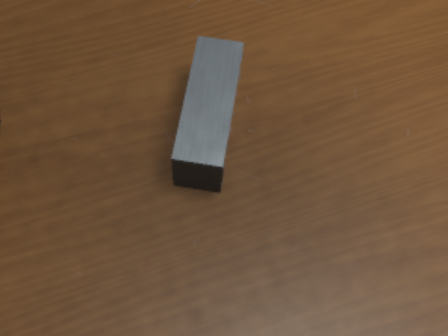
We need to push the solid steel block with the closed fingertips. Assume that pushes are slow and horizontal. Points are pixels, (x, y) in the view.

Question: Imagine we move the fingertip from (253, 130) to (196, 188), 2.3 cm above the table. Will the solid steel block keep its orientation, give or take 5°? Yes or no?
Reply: No
